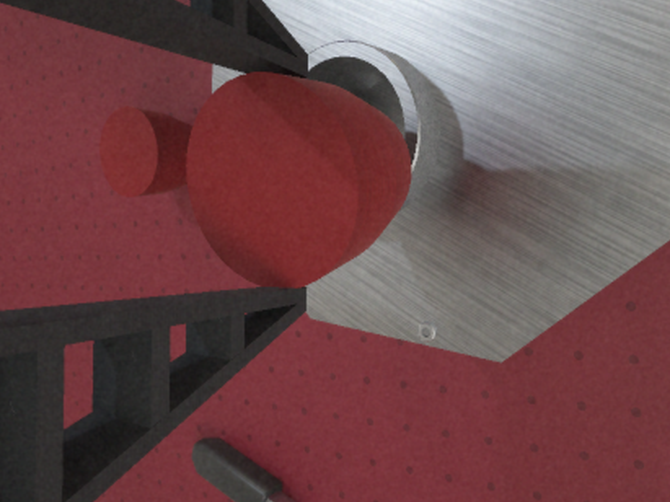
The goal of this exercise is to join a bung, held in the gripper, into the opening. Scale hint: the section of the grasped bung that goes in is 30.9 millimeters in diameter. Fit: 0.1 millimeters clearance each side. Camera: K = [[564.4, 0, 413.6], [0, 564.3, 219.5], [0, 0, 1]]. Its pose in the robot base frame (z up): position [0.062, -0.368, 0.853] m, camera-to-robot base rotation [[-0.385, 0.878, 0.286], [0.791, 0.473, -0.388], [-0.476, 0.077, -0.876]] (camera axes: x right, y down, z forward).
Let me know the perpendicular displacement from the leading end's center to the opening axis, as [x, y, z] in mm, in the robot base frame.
[-2.5, -11.5, 0.0]
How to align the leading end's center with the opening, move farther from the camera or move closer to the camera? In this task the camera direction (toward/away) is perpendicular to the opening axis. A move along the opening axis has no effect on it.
Farther
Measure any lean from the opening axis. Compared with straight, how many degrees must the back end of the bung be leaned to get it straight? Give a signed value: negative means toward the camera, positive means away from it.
+2.1°
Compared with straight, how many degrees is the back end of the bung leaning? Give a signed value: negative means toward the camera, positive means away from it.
-2.1°
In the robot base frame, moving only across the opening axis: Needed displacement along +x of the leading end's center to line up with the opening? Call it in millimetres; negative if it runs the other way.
-2
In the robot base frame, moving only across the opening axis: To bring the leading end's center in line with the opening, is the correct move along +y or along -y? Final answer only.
-y
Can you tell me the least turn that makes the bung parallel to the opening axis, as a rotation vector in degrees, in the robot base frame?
[4, -5, 0]
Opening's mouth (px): (339, 133)
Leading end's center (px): (355, 167)
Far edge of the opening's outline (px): (282, 130)
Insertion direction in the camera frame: [0.48, -0.08, 0.88]
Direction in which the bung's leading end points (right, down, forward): [0.45, -0.18, 0.88]
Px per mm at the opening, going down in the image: 4.9
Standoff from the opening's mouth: 8 mm
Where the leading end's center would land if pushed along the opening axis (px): (377, 168)
